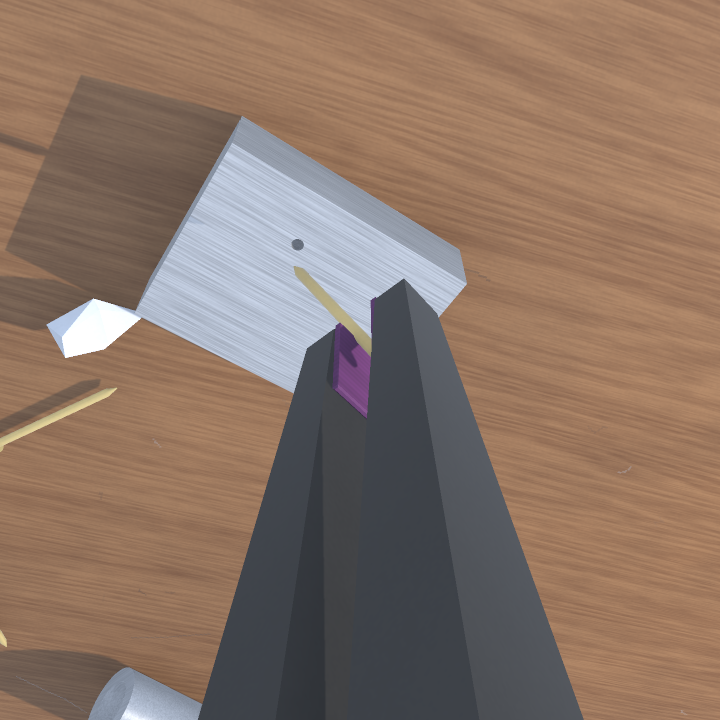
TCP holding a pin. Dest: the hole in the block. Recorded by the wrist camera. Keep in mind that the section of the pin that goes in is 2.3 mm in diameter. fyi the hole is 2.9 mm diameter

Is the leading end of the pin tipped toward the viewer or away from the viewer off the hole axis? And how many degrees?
9° away

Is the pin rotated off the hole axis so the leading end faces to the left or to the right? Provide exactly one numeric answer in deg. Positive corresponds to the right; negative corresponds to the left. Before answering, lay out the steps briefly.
Leading end at [294, 266]
30 mm back along its center line: [352, 328]
If it were straight, that would be at [283, 345]
The difference has a component of 66.2 px to the right
At about 5.41 px/mm, that's 66.2 / 5.41 = 12.2 mm
Its tail end leans asin(12.2 / 30) = 24° that way, so its leading end points to the left
So: -24
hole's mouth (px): [297, 244]
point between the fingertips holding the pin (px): [371, 326]
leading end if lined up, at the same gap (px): [294, 266]
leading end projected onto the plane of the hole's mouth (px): [297, 244]
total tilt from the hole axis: 26°
